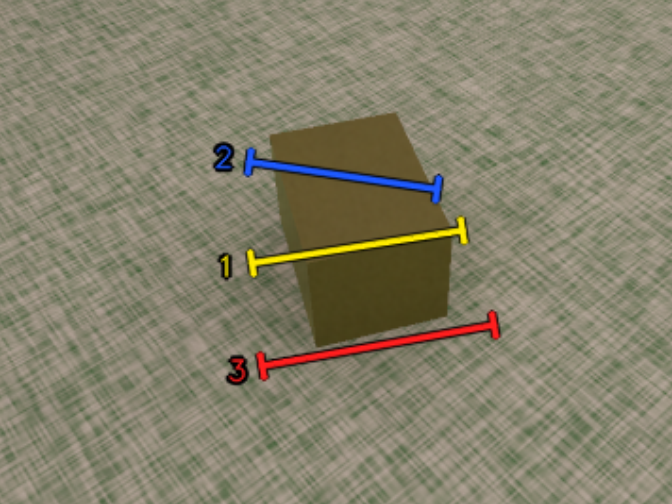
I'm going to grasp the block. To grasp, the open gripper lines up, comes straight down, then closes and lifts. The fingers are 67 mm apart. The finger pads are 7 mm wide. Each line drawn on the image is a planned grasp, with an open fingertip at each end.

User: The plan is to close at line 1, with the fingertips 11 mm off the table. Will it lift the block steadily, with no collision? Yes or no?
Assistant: Yes
